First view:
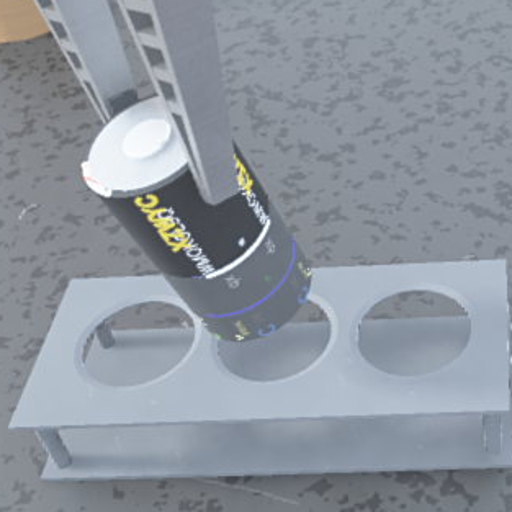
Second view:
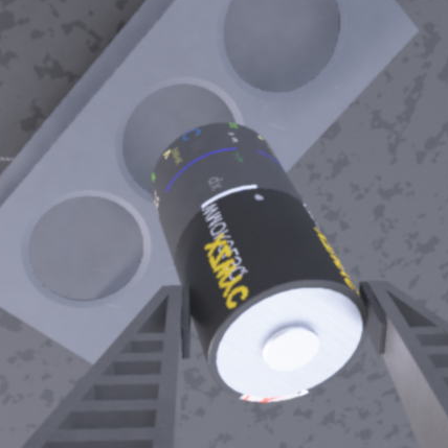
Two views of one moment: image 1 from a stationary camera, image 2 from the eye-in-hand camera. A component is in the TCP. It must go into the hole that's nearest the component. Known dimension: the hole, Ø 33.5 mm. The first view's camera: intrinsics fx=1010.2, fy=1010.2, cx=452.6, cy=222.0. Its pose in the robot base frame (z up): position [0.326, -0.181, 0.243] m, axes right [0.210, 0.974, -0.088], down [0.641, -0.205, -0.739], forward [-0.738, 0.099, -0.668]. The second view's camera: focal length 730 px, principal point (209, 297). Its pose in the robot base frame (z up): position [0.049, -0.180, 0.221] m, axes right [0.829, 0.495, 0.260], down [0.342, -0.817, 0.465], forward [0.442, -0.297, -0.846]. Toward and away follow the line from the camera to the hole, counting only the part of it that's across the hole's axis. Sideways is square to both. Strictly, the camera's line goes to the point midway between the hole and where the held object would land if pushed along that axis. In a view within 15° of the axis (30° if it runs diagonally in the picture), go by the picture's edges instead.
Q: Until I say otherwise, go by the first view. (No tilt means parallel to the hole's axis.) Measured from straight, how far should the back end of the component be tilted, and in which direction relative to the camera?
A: 4°, away from the camera
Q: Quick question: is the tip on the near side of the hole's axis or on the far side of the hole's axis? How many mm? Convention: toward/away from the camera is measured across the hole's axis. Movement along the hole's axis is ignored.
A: Near side, 3.9 mm
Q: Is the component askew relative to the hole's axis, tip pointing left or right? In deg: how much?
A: Right, 12°
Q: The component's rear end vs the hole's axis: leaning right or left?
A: Left
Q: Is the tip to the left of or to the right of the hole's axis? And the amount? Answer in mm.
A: Left, 1.4 mm
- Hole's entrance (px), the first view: (274, 334)
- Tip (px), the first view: (255, 291)
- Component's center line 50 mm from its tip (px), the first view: (170, 171)
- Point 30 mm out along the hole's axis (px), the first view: (251, 261)
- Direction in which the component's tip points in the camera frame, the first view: [0.26, 0.62, 0.74]
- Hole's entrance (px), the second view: (182, 145)
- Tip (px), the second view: (214, 180)
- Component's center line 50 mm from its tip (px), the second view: (273, 309)
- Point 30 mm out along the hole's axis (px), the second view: (210, 180)
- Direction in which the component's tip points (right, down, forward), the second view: [-0.24, -0.65, 0.72]
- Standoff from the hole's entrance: 22.7 mm
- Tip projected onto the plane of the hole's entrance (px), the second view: (192, 154)
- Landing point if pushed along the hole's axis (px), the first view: (272, 345)
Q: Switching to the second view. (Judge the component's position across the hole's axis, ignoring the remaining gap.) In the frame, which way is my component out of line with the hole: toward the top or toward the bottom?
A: bottom
